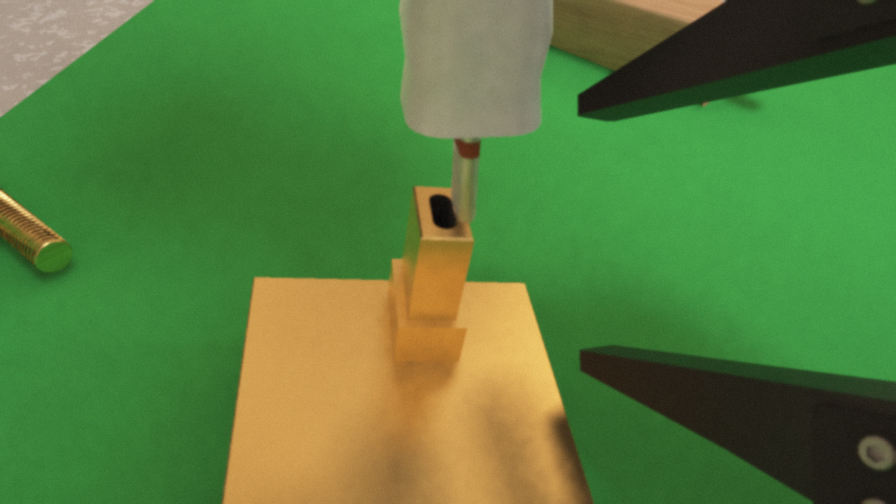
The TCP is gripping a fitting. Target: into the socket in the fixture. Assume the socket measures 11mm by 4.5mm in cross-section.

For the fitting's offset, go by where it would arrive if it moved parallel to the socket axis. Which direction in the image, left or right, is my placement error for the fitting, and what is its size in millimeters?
Right, 3.6 mm
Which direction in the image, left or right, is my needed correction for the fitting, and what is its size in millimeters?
Left, 3.6 mm
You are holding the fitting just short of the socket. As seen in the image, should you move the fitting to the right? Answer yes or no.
No
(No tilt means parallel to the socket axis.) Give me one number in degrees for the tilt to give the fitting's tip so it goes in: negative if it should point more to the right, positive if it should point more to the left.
+7.0°
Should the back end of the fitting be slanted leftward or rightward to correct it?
It should be slanted rightward.
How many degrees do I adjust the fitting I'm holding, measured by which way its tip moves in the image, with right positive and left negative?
-7.0°
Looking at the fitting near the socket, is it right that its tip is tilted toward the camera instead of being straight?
Yes
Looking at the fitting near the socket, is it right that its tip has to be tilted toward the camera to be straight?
No
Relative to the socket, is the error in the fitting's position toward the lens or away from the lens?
Toward the lens
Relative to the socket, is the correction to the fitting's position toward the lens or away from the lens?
Away from the lens
